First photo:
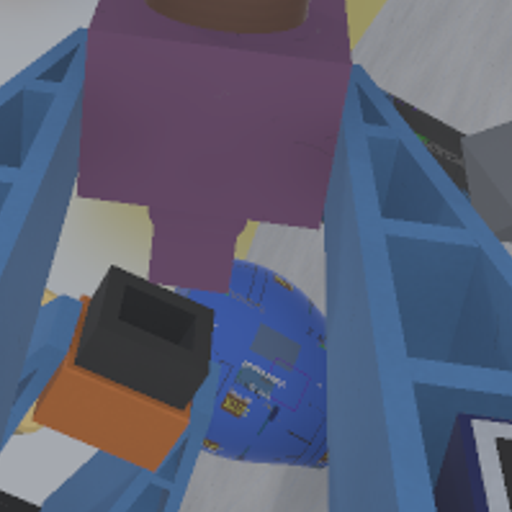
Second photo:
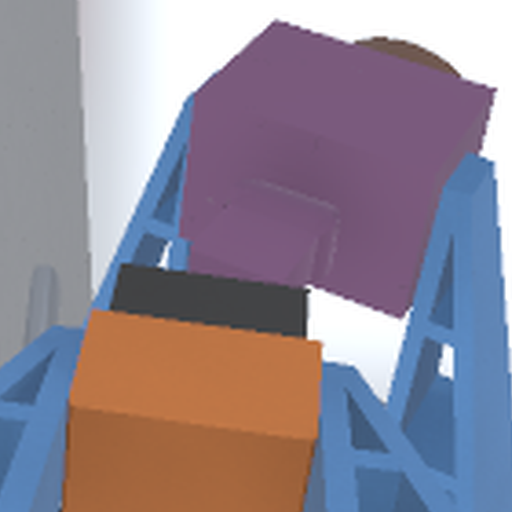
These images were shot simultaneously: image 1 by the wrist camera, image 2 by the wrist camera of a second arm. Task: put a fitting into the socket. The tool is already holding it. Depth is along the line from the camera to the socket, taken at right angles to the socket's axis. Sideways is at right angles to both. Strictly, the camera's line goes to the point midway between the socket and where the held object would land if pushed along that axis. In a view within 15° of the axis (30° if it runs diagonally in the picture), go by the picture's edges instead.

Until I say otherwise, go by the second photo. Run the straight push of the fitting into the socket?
Not yet. Tilt the fitting's tail end 20.6 deg left, pivoting on its tip. Move the fitting 2 mm left and 7 mm to the near side. Then slide it straight in.

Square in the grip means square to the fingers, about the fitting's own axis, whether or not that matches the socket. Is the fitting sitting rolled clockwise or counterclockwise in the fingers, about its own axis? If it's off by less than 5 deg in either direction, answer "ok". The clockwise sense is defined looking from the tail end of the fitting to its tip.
ok

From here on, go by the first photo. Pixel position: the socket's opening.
[158, 317]

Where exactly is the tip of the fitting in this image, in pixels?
[189, 273]

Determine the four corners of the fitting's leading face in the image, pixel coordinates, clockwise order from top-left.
[154, 253], [228, 263], [226, 293], [149, 283]

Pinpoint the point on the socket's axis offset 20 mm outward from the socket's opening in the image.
[212, 235]

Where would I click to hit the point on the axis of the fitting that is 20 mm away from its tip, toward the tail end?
[203, 169]

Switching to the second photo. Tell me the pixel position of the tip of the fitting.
[231, 288]

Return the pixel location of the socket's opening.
[208, 329]

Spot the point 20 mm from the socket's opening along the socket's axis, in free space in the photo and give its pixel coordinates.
[224, 224]

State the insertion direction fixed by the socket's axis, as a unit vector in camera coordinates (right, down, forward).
[-0.10, 0.57, -0.81]

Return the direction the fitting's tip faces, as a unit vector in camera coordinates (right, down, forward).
[-0.44, 0.47, -0.76]

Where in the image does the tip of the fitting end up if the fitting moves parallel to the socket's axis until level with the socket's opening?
[218, 381]

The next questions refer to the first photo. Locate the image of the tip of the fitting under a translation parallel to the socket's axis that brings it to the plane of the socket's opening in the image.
[143, 344]
